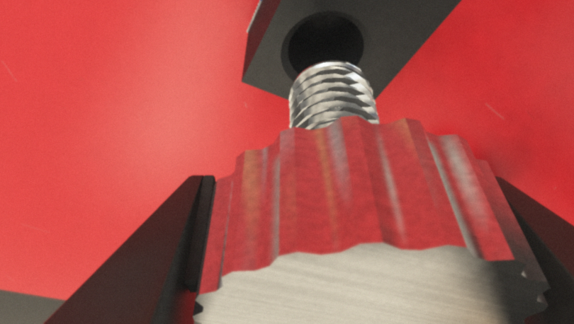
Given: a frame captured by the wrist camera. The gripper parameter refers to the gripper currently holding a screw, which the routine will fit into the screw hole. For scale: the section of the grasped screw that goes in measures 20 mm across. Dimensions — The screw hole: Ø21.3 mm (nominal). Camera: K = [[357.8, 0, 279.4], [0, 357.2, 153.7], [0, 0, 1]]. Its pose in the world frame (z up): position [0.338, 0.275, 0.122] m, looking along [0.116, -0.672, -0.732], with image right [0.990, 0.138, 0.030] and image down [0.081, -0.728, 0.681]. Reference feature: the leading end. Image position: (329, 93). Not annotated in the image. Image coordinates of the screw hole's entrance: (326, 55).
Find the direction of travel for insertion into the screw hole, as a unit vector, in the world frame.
[0.03, 0.09, -1.00]
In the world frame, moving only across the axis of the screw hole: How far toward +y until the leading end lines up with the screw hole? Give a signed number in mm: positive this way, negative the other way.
-0.1
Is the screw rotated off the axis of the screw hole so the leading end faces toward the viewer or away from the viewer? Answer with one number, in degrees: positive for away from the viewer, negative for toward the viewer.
0
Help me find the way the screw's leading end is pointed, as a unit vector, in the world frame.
[0.03, 0.09, -1.00]
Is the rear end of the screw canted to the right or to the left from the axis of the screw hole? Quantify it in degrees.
0°
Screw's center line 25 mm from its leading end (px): (340, 172)
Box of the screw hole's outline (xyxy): [288, 18, 365, 86]
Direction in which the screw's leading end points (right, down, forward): [0.01, -0.74, 0.67]
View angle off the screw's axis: 39°
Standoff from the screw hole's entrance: 17.3 mm
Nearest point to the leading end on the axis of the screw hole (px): (331, 93)
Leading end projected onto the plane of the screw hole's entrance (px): (324, 54)
